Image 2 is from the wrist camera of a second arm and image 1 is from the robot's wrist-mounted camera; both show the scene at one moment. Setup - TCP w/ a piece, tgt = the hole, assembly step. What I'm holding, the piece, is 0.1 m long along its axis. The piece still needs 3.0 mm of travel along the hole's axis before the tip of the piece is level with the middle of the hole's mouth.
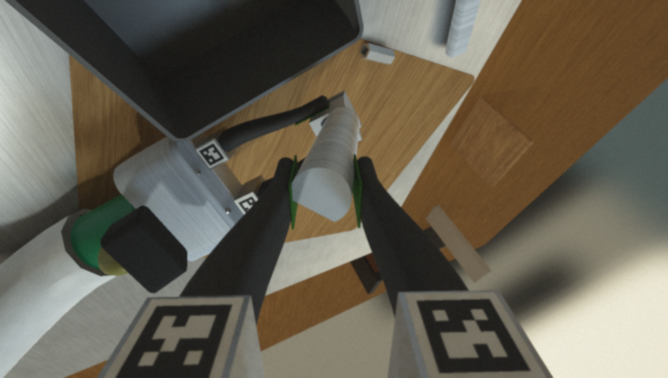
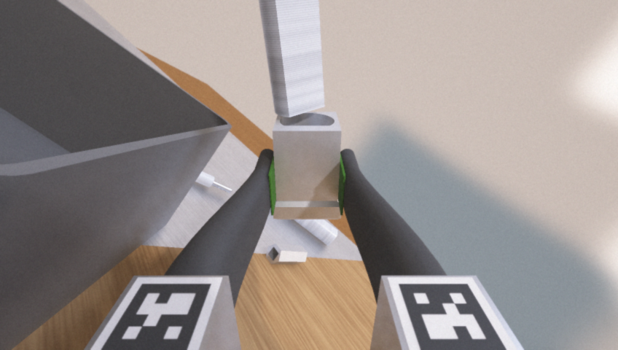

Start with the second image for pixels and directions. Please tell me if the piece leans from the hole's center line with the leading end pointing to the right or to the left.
right
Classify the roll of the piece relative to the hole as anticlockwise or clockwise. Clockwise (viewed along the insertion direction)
anticlockwise
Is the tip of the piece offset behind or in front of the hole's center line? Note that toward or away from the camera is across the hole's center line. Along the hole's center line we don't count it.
behind
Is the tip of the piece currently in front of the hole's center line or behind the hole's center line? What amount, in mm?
6.6 mm behind
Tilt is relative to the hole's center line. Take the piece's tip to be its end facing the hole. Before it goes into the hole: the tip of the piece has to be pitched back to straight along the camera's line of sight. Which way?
Toward the lens
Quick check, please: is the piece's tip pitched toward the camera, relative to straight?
No
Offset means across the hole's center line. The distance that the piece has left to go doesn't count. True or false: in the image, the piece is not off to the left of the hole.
False
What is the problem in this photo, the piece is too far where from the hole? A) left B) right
A
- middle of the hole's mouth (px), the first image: [335, 131]
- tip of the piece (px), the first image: [343, 123]
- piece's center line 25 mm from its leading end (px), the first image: [339, 134]
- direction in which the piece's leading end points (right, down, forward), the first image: [0.10, -0.42, 0.90]
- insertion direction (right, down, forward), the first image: [0.01, -0.46, 0.89]
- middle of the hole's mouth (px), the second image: [307, 120]
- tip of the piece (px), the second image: [299, 108]
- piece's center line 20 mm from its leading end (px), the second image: [294, 56]
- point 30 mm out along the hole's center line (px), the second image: [306, 35]
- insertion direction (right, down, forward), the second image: [0.00, 0.89, 0.46]
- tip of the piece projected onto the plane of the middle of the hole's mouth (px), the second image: [299, 115]
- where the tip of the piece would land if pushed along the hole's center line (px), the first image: [342, 122]
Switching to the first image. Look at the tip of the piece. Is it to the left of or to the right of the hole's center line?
right
